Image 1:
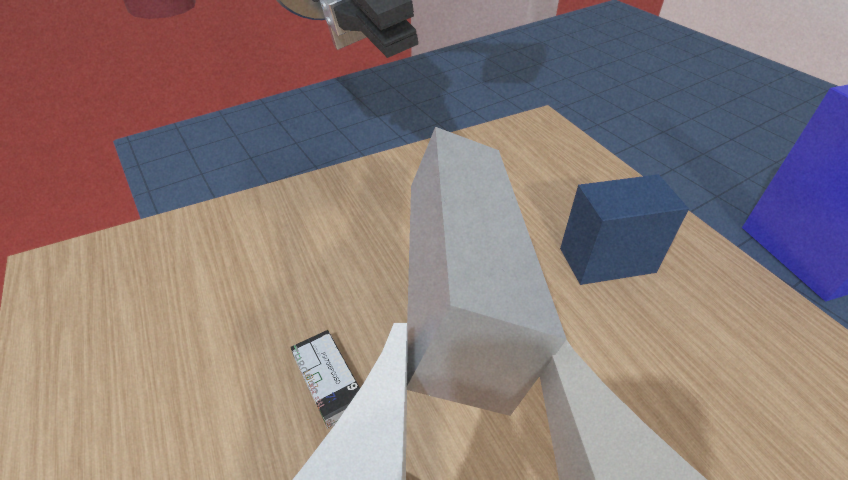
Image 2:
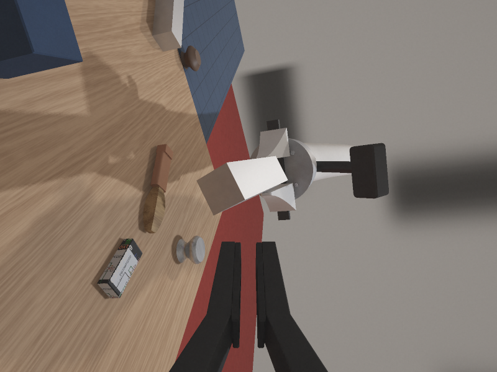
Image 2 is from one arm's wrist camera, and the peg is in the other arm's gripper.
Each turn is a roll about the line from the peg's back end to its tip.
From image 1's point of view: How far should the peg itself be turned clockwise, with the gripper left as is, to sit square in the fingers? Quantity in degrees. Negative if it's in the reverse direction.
-21
